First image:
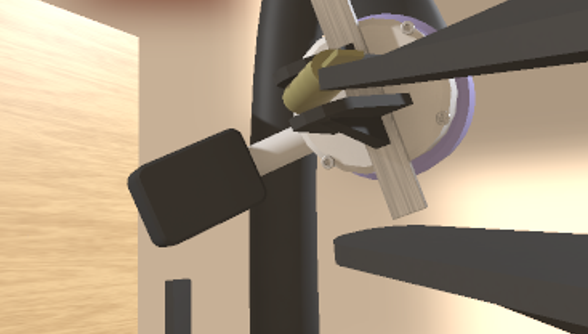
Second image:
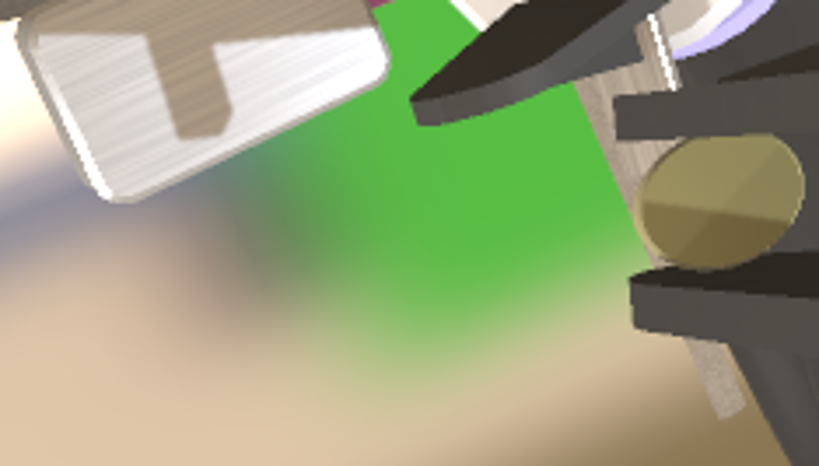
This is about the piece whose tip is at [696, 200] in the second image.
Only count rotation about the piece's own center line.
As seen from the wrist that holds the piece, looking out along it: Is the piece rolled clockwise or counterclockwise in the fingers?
Counterclockwise
